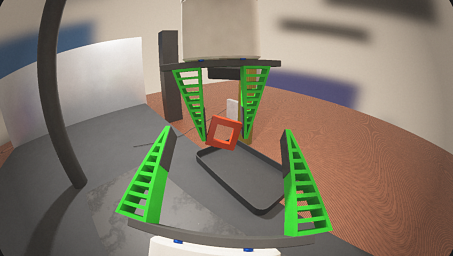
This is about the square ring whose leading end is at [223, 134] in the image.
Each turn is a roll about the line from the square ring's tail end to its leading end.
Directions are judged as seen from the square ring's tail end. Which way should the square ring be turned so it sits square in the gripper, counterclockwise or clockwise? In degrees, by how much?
clockwise, 18.9°

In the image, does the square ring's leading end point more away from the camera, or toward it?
toward

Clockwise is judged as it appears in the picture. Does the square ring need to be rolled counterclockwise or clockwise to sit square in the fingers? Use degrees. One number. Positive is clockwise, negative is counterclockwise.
-18.9

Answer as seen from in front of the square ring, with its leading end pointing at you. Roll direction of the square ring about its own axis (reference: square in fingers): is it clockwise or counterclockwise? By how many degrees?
clockwise, 18.9°

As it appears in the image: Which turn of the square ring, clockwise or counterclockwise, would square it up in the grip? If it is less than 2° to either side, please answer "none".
counterclockwise
